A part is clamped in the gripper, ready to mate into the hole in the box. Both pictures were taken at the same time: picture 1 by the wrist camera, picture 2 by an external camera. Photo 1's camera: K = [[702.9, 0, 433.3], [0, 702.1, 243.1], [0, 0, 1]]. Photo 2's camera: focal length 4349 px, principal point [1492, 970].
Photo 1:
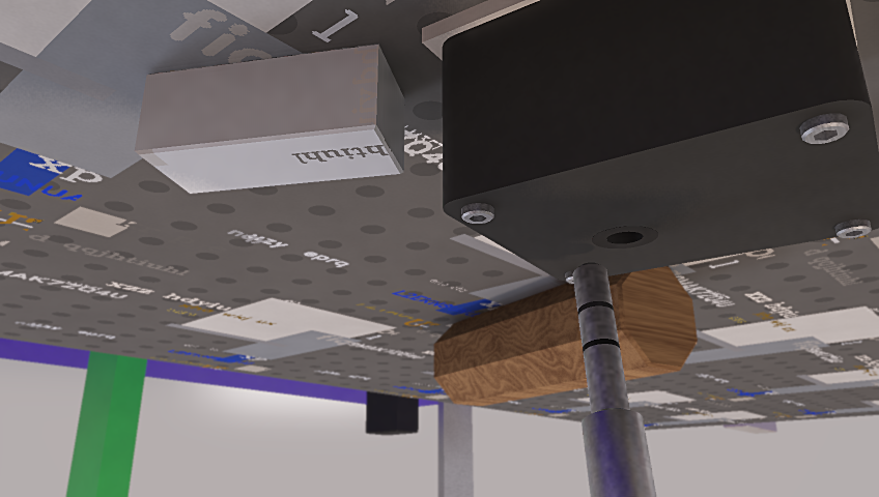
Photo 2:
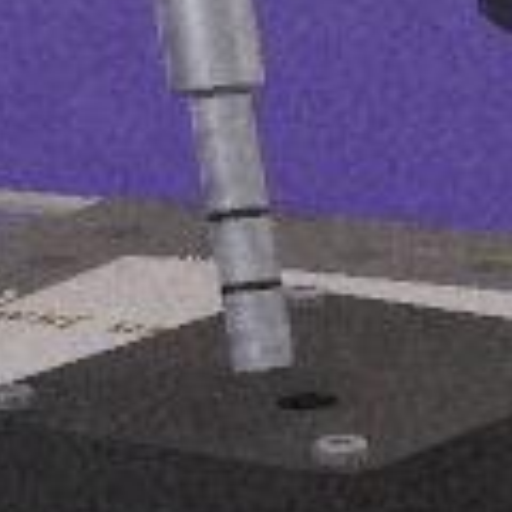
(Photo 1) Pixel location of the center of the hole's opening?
[624, 237]
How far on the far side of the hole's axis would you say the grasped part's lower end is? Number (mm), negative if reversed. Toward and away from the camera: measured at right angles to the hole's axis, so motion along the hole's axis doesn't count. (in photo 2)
-6.5
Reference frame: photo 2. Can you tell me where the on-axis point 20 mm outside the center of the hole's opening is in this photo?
[294, 217]
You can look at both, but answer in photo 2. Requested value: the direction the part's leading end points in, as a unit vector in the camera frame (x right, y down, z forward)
[0.12, 0.98, 0.16]
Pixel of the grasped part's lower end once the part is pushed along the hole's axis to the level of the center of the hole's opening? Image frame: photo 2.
[269, 419]
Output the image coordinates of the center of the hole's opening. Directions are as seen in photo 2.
[307, 401]
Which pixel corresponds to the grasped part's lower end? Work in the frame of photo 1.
[589, 269]
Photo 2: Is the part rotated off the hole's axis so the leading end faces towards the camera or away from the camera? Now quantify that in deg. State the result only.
towards, 15°
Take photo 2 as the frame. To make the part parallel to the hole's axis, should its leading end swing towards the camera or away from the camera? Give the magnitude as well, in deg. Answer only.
away, 15°
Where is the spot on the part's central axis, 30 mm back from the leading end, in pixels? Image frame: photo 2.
[217, 89]
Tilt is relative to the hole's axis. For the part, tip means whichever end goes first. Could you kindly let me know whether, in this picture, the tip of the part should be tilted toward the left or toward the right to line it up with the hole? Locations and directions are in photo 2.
The tip should be tilted toward the left.
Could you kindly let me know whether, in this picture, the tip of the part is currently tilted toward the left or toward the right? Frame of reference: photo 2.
The tip is tilted toward the right.
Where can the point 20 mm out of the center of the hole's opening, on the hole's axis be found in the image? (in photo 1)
[635, 344]
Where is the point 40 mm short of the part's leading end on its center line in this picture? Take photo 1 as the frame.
[621, 482]
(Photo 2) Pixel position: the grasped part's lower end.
[266, 377]
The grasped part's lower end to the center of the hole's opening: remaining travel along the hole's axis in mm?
4.5 mm
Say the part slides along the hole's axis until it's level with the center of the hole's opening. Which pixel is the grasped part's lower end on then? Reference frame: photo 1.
[587, 246]
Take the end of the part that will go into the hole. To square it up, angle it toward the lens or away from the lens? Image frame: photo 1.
Toward the lens
